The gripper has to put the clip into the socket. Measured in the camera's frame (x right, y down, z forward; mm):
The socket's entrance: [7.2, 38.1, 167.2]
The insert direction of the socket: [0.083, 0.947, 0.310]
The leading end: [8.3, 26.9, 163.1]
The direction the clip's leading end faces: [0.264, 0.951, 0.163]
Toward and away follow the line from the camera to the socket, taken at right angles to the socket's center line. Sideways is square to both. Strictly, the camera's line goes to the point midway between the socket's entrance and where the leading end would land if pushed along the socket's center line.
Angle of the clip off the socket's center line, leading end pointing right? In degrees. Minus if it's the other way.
+11
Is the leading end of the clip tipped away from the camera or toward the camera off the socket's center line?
toward
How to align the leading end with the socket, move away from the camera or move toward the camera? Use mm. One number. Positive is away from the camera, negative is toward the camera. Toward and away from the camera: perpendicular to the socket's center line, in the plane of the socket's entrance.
+0.4
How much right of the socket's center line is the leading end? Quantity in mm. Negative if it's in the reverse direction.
+2.1
